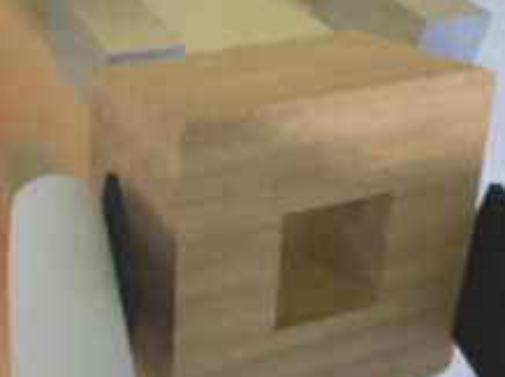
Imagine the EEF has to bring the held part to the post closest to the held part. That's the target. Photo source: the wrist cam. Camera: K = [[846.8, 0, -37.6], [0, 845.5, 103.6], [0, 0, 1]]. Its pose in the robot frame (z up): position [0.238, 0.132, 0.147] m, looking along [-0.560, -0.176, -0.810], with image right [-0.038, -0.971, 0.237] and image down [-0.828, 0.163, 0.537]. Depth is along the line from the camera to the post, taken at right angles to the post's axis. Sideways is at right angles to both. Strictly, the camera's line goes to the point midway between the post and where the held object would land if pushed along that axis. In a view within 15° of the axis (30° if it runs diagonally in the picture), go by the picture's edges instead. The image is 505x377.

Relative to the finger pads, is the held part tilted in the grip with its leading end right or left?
left

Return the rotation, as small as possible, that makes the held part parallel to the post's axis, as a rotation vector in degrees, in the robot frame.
[-6, -15, 0]

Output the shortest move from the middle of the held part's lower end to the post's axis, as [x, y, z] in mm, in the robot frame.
[0.0, 0.0, 0.0]

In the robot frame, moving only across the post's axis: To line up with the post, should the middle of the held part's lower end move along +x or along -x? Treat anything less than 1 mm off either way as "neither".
neither

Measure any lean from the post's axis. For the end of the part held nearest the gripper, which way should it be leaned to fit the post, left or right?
left

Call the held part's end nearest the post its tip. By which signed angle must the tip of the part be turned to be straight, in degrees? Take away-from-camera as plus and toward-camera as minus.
-9°

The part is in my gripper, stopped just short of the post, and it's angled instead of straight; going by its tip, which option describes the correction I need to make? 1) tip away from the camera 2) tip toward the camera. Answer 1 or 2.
2

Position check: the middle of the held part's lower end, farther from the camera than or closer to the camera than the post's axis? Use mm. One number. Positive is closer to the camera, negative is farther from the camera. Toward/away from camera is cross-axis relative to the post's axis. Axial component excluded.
0.1

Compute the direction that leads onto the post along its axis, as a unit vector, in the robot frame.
[0.00, 0.00, -1.00]
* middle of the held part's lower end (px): [224, 191]
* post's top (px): [141, 86]
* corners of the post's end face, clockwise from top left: [108, 55], [186, 46], [173, 116], [98, 125]
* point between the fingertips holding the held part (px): [282, 242]
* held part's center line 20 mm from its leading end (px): [325, 256]
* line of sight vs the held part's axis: 42°
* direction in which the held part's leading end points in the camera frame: [-0.31, -0.29, 0.91]
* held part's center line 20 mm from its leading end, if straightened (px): [305, 295]
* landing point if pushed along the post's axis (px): [141, 86]
